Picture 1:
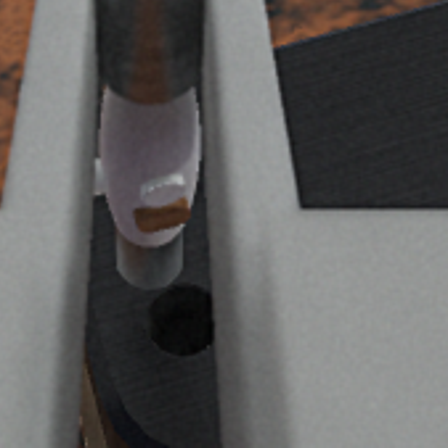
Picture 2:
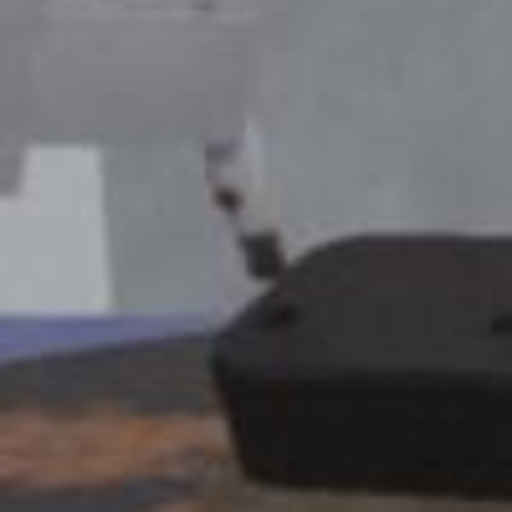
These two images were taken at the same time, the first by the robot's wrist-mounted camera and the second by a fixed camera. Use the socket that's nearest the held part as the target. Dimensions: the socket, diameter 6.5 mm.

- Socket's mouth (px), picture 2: (278, 317)

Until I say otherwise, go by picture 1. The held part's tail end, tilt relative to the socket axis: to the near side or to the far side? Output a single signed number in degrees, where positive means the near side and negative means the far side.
+4

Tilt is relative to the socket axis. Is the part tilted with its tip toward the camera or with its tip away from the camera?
It's tilted 4° with its tip away from the camera.
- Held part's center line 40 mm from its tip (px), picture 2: (198, 32)

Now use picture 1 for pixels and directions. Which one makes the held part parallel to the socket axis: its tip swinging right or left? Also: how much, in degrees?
Right, 4°
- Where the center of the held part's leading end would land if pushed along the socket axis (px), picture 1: (155, 294)
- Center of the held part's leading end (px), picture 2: (268, 270)

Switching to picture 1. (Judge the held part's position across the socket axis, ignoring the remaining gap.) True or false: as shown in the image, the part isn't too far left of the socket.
False

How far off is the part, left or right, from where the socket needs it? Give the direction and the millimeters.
2.2 mm left

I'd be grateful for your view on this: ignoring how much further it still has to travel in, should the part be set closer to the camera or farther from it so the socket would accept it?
closer

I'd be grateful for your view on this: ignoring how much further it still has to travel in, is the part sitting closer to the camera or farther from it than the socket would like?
farther
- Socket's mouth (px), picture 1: (183, 319)
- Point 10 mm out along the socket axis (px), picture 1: (175, 259)
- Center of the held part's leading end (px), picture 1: (149, 259)
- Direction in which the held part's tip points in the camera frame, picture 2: [0.32, 0.79, 0.52]
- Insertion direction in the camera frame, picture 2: [0.32, 0.84, 0.44]
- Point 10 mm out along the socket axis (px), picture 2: (260, 256)
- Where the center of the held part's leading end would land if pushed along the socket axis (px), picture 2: (278, 306)
